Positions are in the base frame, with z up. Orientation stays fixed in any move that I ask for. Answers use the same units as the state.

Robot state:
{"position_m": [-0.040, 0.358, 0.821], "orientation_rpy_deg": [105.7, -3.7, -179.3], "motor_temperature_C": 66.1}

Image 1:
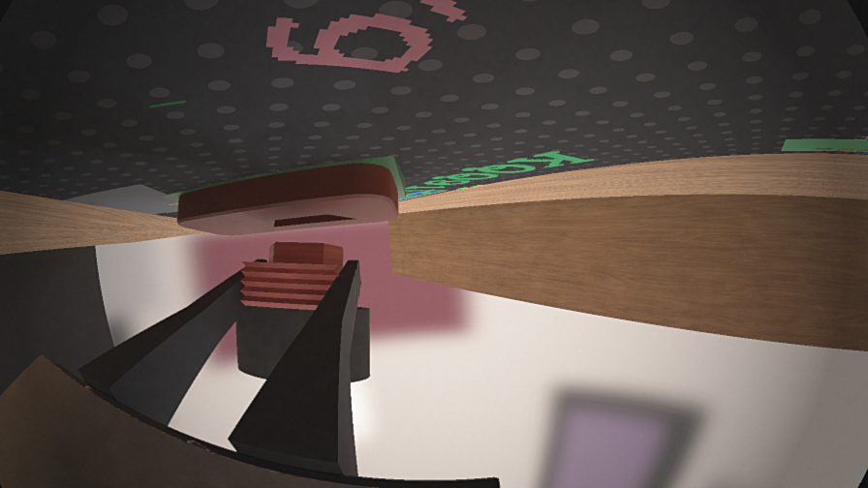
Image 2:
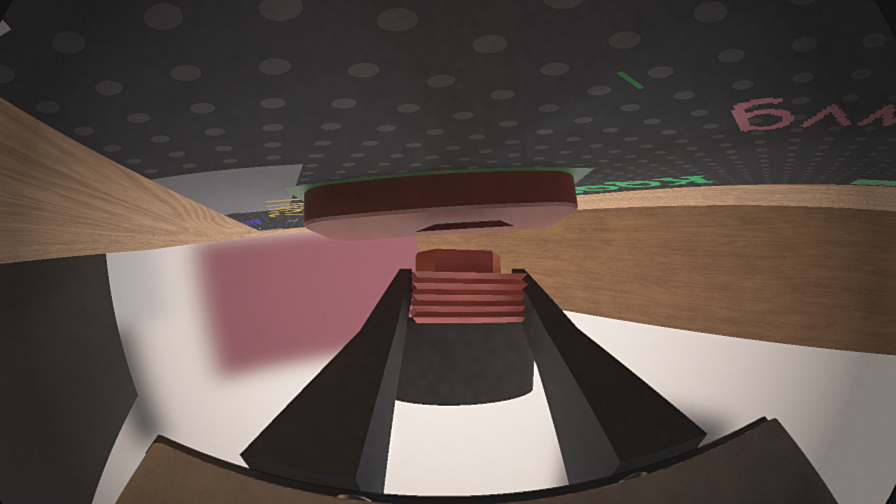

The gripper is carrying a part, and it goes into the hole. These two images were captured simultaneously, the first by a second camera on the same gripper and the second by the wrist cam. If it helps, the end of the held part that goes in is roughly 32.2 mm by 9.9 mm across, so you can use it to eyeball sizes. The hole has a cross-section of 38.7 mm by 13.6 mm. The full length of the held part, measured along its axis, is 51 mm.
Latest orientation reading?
[105.7, -3.7, -179.3]
